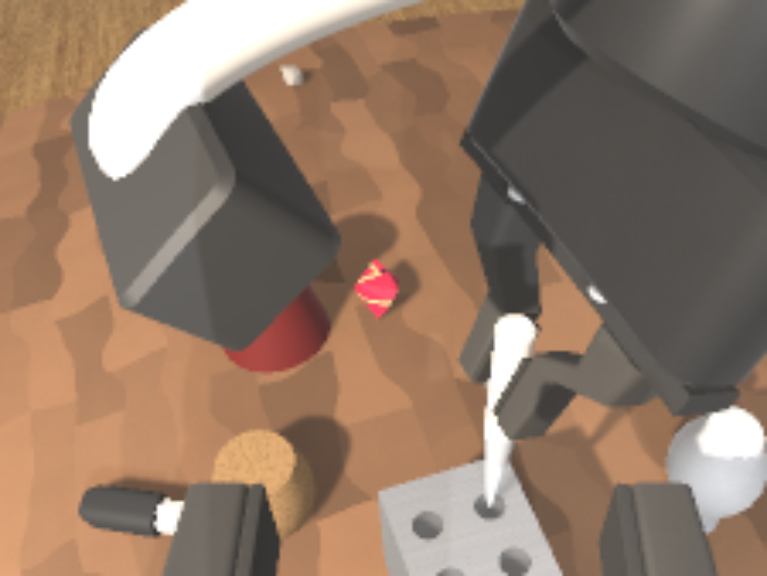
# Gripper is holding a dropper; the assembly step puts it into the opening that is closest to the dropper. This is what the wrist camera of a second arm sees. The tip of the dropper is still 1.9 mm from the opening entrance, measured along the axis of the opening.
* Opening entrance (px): [490, 506]
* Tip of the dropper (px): [489, 503]
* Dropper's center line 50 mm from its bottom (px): [503, 412]
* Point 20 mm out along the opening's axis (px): [494, 473]
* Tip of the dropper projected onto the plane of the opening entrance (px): [489, 506]
